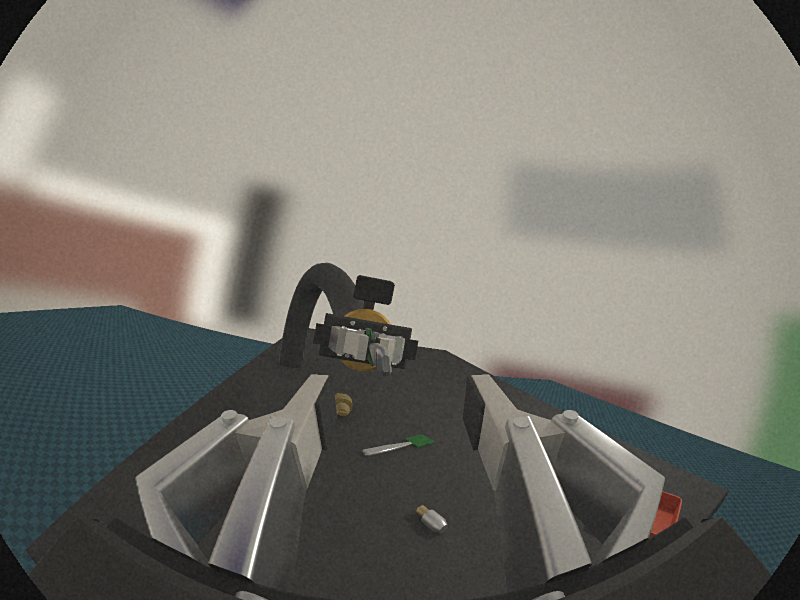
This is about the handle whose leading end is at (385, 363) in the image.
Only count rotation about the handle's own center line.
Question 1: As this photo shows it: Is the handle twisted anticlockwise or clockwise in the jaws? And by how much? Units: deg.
Anticlockwise, 14 degrees
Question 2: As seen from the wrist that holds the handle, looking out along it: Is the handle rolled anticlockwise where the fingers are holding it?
No
